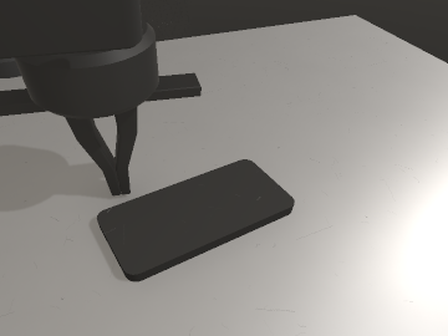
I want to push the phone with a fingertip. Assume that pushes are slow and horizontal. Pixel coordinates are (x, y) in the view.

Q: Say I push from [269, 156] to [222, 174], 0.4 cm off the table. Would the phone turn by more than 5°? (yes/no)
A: yes
